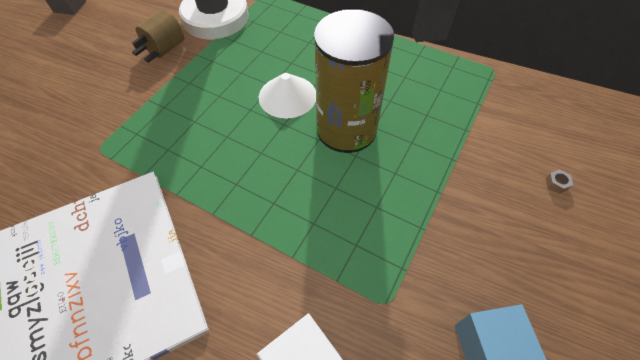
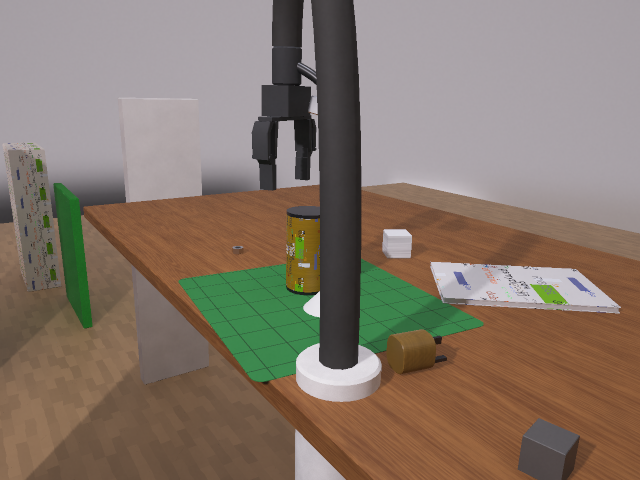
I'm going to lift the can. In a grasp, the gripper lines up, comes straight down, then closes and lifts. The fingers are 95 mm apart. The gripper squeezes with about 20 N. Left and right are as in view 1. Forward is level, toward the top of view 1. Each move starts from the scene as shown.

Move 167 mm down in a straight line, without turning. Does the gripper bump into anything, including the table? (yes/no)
yes

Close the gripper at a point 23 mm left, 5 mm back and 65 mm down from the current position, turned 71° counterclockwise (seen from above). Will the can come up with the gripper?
No.

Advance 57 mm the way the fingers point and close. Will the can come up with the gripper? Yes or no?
No

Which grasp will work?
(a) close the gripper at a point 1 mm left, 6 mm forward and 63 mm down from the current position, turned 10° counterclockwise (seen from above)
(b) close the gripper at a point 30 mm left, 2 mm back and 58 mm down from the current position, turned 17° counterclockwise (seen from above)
(b)

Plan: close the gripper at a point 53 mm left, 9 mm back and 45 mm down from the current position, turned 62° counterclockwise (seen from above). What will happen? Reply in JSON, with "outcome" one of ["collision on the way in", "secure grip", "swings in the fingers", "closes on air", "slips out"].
{"outcome": "secure grip"}

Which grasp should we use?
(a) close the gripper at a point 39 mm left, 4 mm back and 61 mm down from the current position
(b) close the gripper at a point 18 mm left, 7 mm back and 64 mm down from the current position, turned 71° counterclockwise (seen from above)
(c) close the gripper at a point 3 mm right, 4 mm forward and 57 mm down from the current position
(a)

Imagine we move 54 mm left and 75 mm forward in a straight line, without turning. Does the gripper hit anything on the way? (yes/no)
no

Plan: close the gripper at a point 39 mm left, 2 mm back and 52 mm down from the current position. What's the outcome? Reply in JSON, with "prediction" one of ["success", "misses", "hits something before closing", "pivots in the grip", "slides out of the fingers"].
{"prediction": "success"}

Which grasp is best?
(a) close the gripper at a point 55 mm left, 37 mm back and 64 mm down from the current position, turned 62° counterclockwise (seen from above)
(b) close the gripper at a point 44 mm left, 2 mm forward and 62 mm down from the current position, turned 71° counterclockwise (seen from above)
(b)
